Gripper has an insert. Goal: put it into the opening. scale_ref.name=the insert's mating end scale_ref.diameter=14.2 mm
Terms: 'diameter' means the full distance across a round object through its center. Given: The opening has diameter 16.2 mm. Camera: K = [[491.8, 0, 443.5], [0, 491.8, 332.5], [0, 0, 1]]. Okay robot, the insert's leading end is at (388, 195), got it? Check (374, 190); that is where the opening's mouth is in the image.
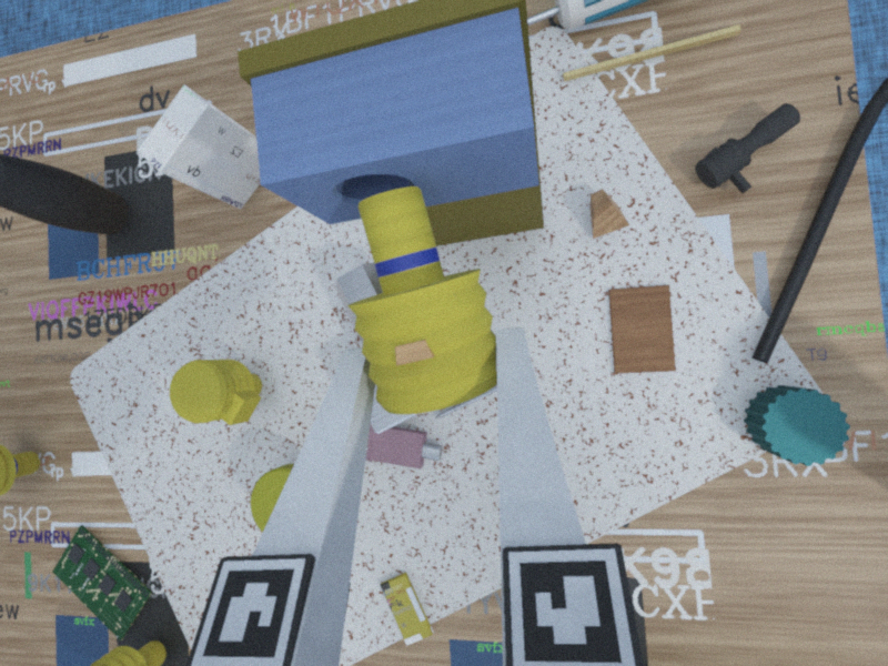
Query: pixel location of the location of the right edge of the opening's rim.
(410, 187)

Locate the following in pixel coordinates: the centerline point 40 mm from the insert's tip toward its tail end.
(437, 369)

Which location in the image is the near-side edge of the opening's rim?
(371, 176)

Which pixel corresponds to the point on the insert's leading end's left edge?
(358, 203)

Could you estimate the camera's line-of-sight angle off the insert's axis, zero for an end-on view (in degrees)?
82°

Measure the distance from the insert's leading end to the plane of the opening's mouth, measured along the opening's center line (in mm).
1.9 mm

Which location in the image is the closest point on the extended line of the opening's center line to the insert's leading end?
(375, 199)

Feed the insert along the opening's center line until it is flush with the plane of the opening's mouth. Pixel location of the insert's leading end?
(387, 187)

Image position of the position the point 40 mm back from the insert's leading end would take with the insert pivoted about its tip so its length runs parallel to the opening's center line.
(409, 379)

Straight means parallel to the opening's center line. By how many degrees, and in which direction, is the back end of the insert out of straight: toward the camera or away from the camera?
12°, away from the camera

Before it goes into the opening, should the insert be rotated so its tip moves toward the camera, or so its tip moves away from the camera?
It should be rotated so its tip moves away from the camera.

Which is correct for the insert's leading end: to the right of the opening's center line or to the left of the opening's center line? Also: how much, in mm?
Right, 3.1 mm

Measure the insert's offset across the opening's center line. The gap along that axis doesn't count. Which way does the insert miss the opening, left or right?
right

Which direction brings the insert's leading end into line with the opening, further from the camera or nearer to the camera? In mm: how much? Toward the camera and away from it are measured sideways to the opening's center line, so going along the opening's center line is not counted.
Further, 1.3 mm

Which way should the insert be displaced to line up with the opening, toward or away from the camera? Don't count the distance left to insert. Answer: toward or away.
away

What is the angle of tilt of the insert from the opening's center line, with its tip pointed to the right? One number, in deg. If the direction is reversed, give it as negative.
-10

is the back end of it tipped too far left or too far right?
right
